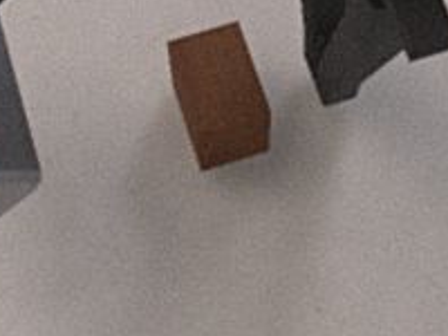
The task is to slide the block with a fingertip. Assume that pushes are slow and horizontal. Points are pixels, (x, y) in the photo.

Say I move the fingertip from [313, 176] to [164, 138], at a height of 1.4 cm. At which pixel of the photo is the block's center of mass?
[219, 97]

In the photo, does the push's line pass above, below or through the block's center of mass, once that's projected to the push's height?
Below it

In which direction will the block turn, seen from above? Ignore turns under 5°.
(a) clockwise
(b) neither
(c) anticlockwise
a
